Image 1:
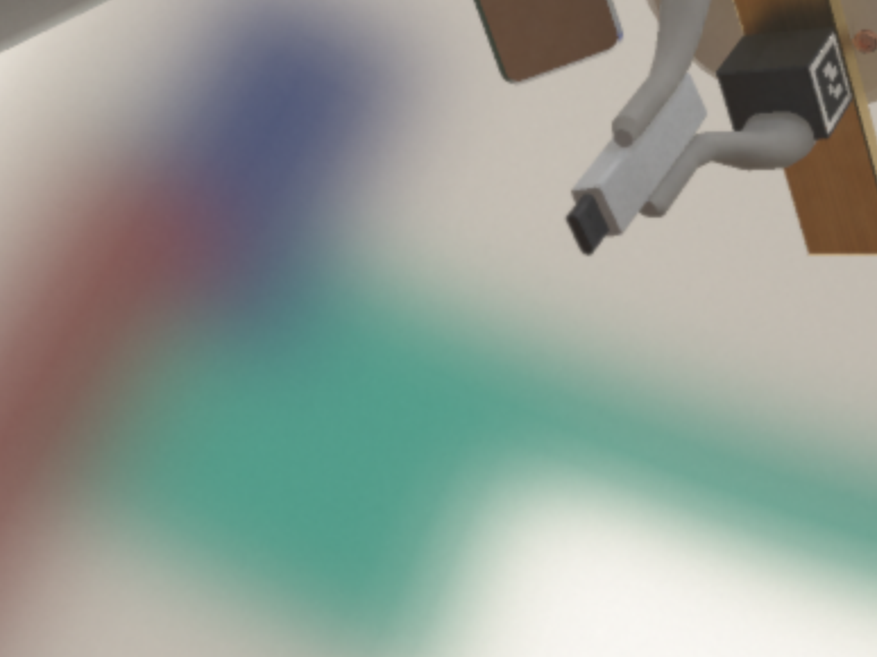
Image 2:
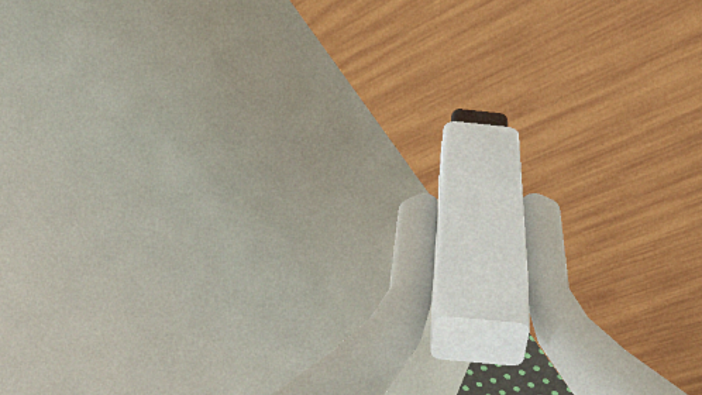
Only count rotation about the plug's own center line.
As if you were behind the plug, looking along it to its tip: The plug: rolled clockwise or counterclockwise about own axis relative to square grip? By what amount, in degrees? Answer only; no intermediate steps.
7° clockwise
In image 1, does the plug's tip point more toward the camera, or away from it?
toward
